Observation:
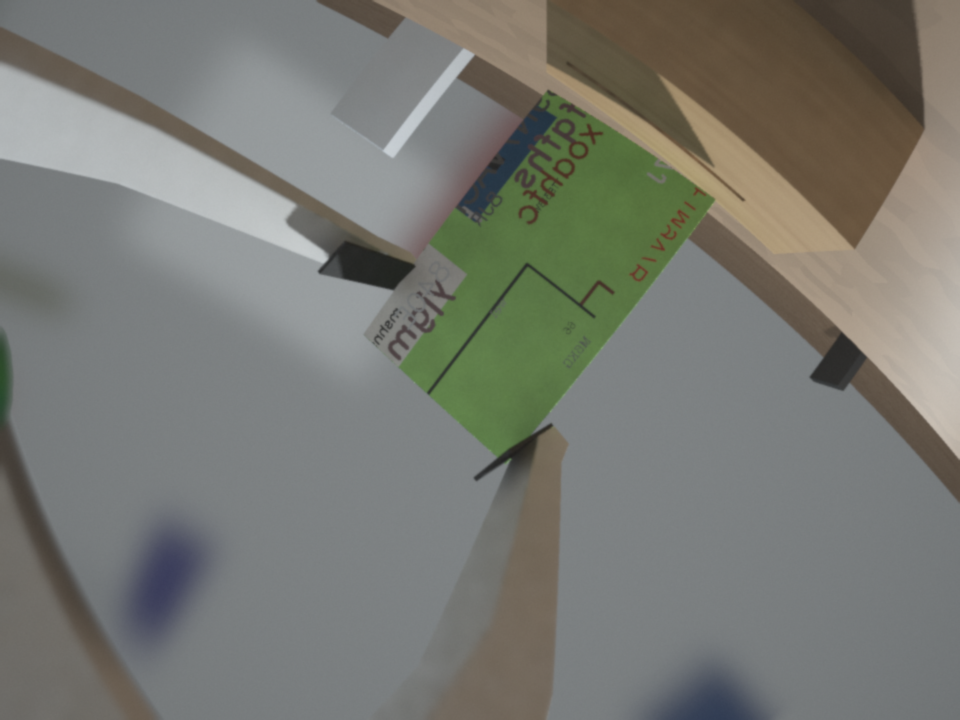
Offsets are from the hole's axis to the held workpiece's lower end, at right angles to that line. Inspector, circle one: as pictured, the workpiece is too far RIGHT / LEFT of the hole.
Left
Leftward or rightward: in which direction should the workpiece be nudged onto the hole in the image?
Rightward
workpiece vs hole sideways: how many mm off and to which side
4 mm, left
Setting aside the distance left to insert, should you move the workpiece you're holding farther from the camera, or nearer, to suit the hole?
Nearer
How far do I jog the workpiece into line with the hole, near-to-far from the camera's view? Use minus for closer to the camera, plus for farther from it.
-8 mm
